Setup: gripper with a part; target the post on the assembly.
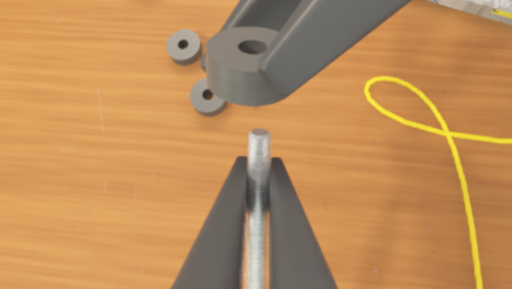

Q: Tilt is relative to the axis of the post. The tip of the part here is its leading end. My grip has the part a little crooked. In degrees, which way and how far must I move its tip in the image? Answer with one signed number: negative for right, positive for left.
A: -2°

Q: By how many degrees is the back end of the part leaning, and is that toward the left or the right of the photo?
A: 2°, toward the right.

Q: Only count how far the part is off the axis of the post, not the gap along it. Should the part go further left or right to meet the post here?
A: right

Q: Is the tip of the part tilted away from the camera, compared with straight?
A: Yes

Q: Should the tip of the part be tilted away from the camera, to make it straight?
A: No

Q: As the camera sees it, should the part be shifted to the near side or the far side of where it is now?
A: the near side

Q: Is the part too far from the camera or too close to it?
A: Too far from the camera, by 3.7 mm.
